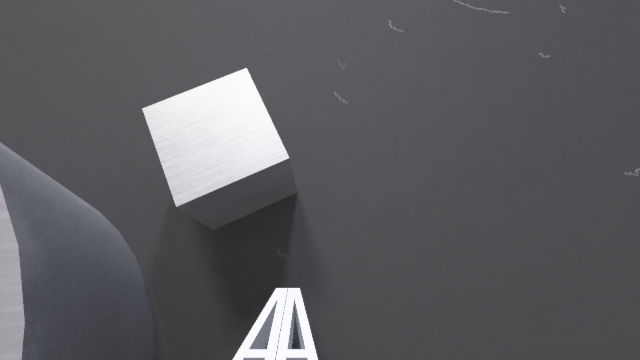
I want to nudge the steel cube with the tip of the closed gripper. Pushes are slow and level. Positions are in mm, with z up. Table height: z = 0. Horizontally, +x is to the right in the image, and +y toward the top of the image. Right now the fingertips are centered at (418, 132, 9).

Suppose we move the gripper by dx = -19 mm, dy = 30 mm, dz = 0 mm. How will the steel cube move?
It slides, and turns clockwise by about 15° (seen from above).
